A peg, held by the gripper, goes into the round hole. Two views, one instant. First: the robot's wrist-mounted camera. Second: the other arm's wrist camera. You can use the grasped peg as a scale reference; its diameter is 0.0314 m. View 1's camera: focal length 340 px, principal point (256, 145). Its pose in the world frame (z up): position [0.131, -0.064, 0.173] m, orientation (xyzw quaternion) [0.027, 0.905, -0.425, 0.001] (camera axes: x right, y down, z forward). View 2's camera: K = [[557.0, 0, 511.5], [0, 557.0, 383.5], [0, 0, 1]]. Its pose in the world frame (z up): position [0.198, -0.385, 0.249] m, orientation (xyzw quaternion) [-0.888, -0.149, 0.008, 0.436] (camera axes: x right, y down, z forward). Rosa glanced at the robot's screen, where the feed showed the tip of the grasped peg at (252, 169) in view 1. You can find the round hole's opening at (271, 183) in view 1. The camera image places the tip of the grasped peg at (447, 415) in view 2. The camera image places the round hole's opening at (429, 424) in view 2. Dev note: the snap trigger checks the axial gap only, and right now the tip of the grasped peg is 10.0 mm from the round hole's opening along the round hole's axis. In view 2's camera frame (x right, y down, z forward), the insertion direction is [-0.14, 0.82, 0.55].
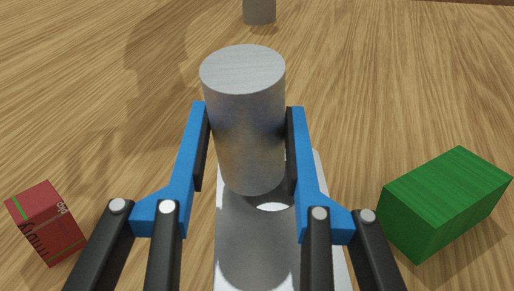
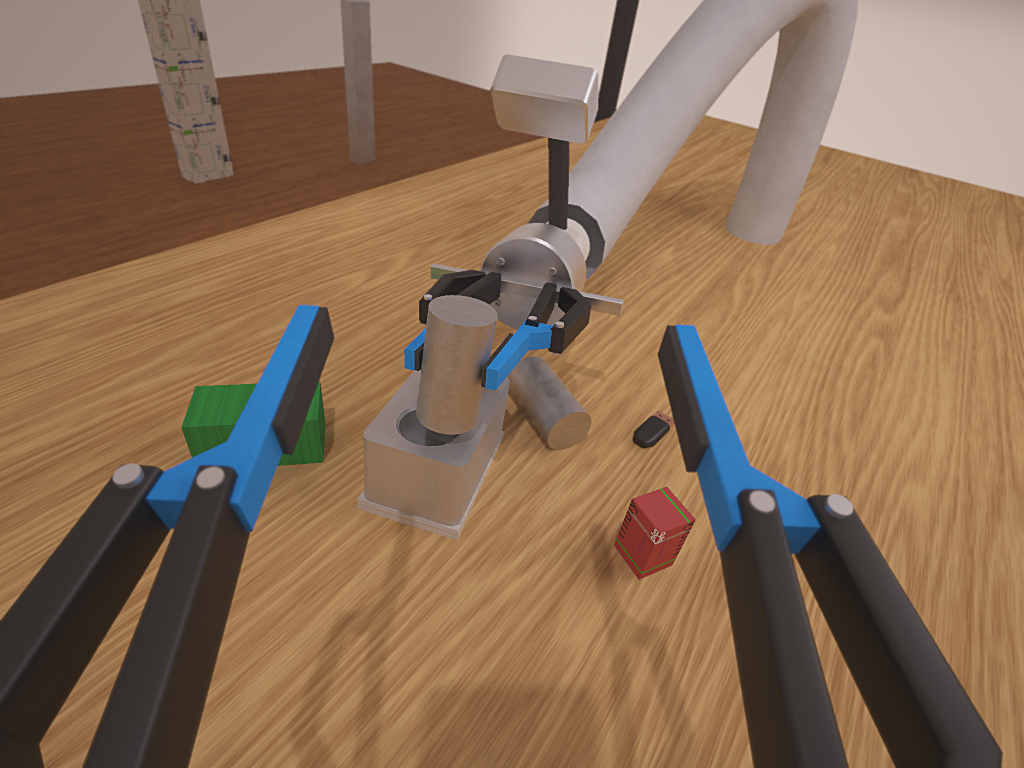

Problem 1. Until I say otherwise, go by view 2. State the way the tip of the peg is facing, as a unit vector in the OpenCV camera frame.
[-0.18, 0.83, 0.52]
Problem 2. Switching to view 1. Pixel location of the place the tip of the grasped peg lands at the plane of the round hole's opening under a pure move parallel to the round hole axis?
(253, 182)
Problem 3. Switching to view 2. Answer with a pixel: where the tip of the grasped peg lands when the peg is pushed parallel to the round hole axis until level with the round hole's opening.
(445, 430)
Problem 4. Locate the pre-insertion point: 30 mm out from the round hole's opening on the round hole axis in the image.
(433, 376)
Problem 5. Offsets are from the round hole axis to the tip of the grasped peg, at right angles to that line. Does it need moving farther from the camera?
Yes.
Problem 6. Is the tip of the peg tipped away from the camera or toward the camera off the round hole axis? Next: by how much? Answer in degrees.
Toward, 1.7°
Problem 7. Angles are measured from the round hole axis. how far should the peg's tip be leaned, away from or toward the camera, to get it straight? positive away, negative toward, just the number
+1.7°
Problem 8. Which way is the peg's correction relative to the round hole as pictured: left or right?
Left
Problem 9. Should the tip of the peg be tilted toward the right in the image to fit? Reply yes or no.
yes
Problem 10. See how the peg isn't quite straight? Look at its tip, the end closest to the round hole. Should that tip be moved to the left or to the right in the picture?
Right
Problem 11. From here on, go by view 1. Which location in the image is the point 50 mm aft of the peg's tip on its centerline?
(244, 87)
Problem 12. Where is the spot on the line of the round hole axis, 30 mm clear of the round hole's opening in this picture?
(272, 140)
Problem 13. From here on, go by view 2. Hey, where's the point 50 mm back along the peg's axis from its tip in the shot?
(460, 328)
